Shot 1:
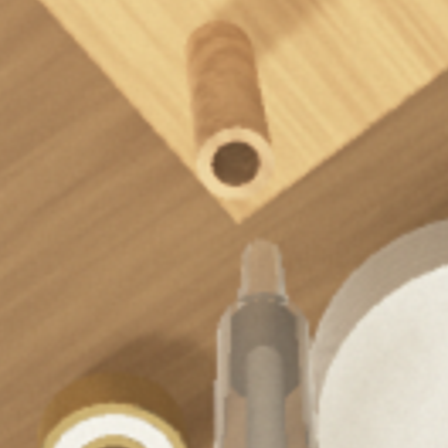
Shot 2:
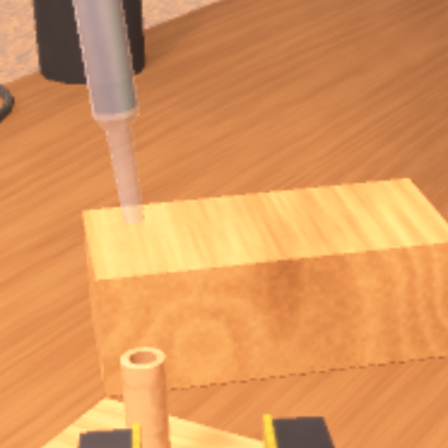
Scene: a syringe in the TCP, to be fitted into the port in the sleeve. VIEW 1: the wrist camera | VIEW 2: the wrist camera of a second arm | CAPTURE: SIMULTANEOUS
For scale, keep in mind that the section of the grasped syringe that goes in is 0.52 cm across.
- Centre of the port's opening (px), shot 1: [235, 163]
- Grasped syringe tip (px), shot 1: [261, 257]
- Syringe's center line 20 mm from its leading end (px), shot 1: [263, 327]
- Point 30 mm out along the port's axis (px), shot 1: [253, 273]
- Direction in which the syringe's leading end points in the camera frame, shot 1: [-0.03, -0.35, 0.93]
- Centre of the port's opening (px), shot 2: [142, 357]
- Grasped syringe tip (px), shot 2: [134, 220]
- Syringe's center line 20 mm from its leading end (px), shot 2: [118, 124]
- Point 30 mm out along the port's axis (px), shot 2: [132, 224]
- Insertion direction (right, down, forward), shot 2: [0.04, 0.91, 0.40]
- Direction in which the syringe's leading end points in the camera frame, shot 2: [0.13, 0.93, 0.34]
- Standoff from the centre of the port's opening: 30.1 mm
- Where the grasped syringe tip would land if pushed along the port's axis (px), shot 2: [143, 353]
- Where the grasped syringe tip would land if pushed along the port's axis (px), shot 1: [243, 148]

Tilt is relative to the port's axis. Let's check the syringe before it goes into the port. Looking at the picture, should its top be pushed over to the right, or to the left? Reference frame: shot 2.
Right

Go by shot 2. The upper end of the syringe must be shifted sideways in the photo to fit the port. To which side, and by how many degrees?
Right, 5°

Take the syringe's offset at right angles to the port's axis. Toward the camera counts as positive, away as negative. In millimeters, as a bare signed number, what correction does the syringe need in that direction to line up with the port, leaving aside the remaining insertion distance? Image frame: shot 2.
2.1

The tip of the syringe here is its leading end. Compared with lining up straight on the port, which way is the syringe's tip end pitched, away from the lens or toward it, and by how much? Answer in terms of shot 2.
Toward the lens, 4°

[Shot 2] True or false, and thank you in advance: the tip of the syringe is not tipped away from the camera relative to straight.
True

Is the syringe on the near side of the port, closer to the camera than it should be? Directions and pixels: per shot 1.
Yes

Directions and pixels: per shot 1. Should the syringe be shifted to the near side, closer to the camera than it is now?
No

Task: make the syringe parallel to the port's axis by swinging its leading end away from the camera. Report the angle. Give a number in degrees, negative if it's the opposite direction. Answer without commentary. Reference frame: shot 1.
-6
